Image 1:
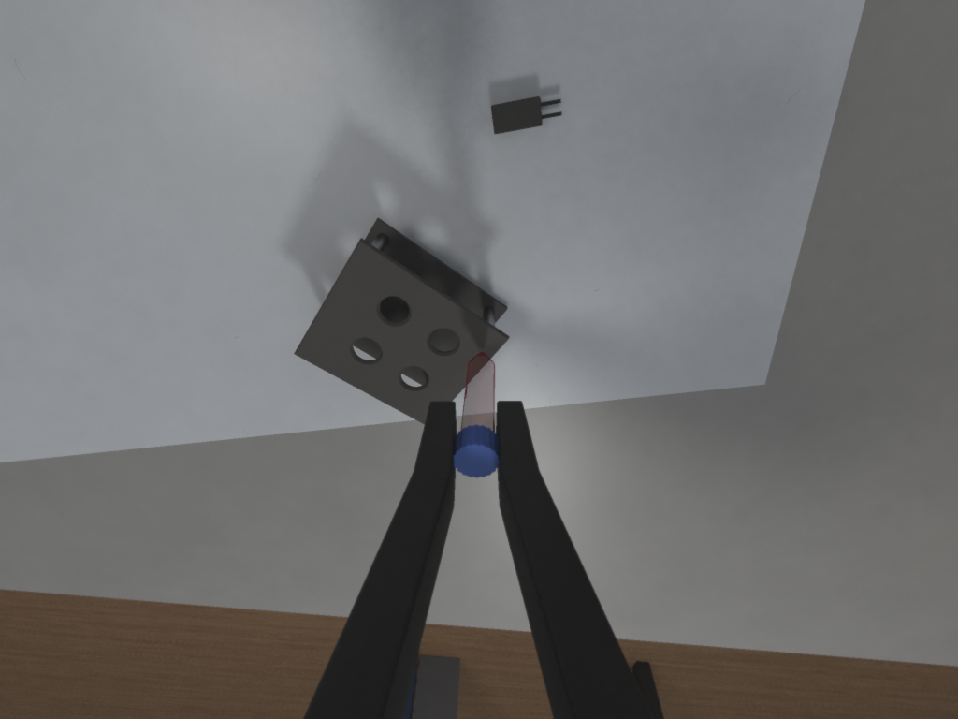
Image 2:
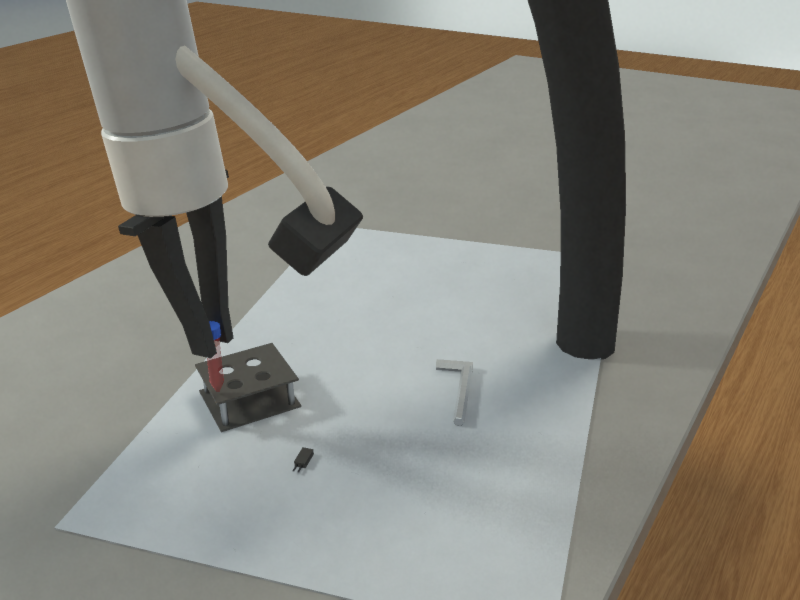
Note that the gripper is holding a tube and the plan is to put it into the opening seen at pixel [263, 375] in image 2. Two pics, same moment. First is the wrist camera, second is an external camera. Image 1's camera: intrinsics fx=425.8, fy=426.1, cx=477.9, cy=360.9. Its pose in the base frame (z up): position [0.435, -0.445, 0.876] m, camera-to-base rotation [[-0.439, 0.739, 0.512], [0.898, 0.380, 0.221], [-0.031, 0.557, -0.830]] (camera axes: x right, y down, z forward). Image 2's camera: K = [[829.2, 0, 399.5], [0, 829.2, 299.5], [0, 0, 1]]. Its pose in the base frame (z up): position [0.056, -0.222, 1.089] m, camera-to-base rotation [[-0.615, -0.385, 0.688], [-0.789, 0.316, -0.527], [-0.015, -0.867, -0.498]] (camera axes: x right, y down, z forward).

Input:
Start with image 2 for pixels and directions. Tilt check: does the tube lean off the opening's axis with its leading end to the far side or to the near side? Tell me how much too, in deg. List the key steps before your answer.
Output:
If it were straight, the tube would be seen about 55° from end-on
It's seen about 54° from end-on
Its tail end leans 55 - 54 = 1° to the near side, so its leading end points to the far side
Answer: 1° to the far side

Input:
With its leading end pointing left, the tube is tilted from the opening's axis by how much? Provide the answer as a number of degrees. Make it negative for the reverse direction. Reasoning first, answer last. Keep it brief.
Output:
Leading end at [218, 391]
50 mm back along its center line: [211, 331]
If it were straight, that would be at [208, 331]
The difference has a component of 2.2 px right
At about 1.52 px/mm, that's 2.2 / 1.52 = 1.4 mm
Its tail end leans asin(1.4 / 50) = 2° that way, so its leading end points left
Answer: 2

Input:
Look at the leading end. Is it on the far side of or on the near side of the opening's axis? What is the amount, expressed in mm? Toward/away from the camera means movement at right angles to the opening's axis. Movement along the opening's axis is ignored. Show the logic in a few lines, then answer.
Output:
Image 2: leading end at [218, 391], opening at [263, 375]
Image 1: leading end at [482, 354], opening at [394, 311]
Let g be the gap along the axis, d the offset away from image 2's camera, and s the offset to the right in image 2
s ≈ -32.8 mm
In image 2 it looks -6.7 mm out along the axis: 0.83 g + 0.56 d + 0.02 s = -6.7
In image 1 it looks 1.7 mm out along the axis: 0.5 g + 0.79 d - 0.35 s = 1.7
Solving: g = 1.9 mm, d = -13.6 mm
Answer: 13.6 mm to the near side

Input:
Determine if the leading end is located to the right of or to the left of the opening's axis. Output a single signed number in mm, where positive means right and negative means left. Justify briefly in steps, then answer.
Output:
Leading end at [218, 391], opening at [263, 375]
Gap along the axis ≈ 1.8 mm
Pushed straight in, it lands at [218, 393]
Its miss has a component of 46.7 px left
Scale that way ≈ 1.42 px/mm
Offset = 46.7 / 1.42 = 32.9 mm
Answer: -32.9
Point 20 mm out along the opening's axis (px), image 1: [381, 340]
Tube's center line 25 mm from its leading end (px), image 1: [479, 394]
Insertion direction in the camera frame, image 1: [0.03, -0.56, 0.83]
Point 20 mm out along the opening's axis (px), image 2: [260, 352]
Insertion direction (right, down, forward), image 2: [0.01, 0.87, 0.50]
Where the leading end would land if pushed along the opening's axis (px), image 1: [482, 351]

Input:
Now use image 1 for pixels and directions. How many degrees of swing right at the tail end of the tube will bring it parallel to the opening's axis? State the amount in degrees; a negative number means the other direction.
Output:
1
